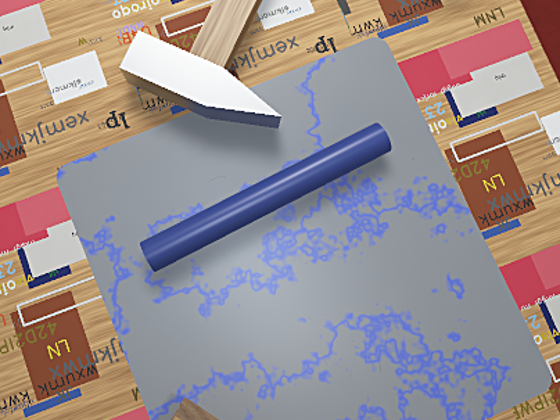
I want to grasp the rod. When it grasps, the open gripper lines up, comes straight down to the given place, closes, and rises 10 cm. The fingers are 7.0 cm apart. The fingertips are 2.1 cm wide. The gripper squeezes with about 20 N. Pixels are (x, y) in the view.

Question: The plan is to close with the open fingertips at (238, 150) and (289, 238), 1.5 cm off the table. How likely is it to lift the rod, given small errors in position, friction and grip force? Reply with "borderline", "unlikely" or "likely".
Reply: borderline
